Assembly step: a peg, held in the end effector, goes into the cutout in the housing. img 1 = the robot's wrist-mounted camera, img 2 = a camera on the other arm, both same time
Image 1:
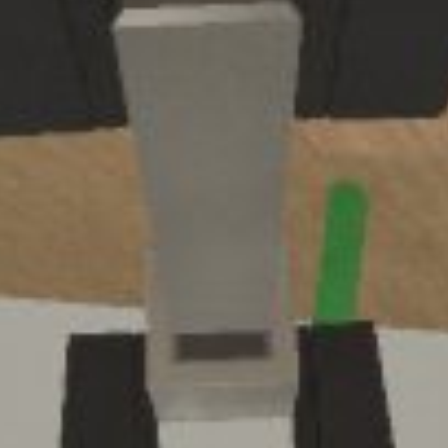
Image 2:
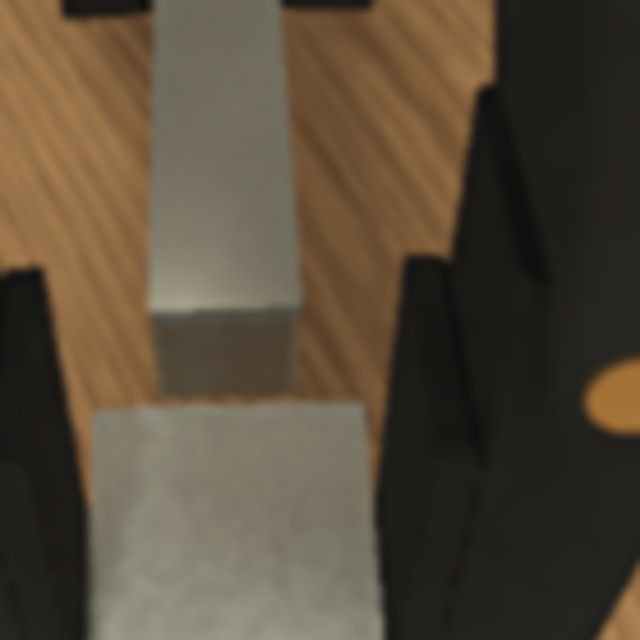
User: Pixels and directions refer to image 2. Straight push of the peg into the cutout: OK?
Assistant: Yes. It's lined up and straight, so guide it straight in.
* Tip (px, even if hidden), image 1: x=219, y=286
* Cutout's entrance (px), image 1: x=220, y=312
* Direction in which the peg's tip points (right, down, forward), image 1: [0.03, 0.34, 0.94]
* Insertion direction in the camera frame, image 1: [0.03, 0.34, 0.94]
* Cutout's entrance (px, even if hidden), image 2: x=230, y=471
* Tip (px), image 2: x=226, y=360
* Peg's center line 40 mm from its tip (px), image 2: x=218, y=57
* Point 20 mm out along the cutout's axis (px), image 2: x=224, y=279
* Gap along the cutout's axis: 11.0 mm
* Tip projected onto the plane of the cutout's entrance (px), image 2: x=230, y=471
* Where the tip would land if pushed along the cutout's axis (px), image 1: x=220, y=312
